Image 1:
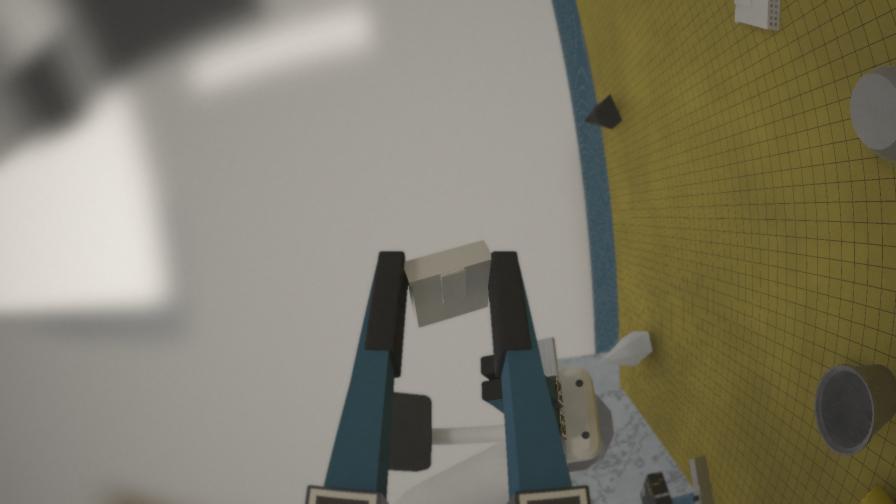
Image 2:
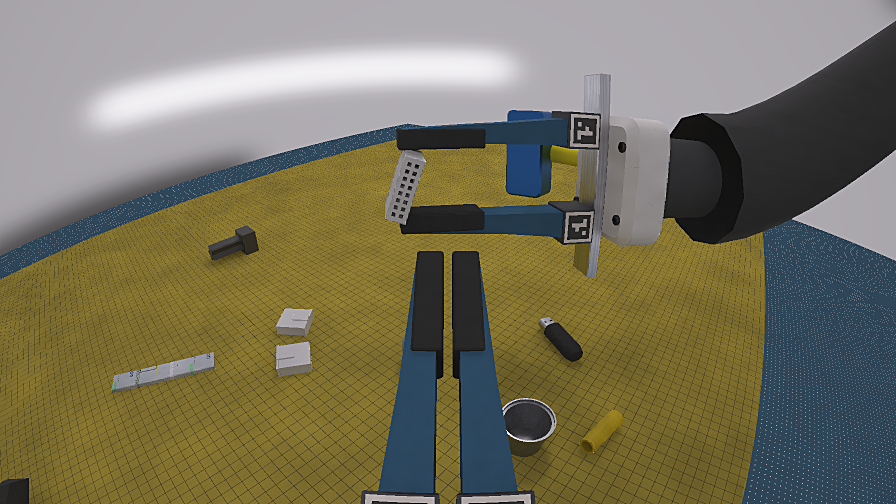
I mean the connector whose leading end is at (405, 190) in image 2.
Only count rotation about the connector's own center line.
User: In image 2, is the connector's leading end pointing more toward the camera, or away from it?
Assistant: Toward

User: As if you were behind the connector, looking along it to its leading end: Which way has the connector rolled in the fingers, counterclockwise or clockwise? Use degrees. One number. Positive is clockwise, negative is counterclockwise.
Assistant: -19

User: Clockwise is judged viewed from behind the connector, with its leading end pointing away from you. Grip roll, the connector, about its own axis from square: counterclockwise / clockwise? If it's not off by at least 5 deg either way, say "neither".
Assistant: Counterclockwise

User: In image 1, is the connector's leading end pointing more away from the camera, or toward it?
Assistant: Away
